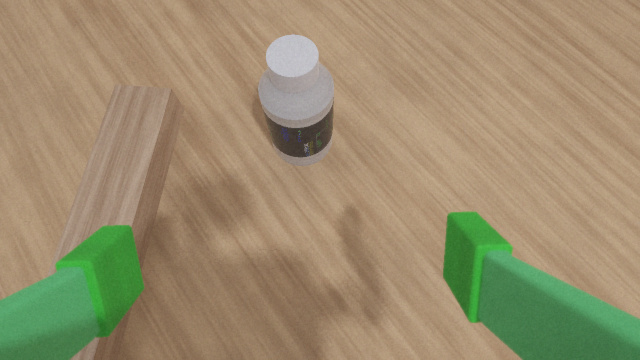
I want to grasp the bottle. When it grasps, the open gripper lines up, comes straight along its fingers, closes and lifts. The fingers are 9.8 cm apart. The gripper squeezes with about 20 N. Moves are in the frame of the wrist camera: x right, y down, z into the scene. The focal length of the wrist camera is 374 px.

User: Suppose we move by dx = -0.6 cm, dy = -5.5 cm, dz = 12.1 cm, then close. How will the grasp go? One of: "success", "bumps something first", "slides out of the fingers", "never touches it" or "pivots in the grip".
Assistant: success

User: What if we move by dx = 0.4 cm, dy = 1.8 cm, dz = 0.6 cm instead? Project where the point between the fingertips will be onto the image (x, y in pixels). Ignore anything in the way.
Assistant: [303, 301]

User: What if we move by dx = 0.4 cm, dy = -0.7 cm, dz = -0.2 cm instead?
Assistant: [302, 229]

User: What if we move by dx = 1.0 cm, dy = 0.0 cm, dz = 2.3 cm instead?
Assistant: [322, 240]

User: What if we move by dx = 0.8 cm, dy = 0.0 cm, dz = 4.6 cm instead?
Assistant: [316, 231]

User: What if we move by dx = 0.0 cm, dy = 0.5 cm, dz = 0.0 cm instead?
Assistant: [291, 268]

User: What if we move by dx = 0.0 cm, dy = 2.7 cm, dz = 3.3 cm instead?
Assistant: [297, 303]
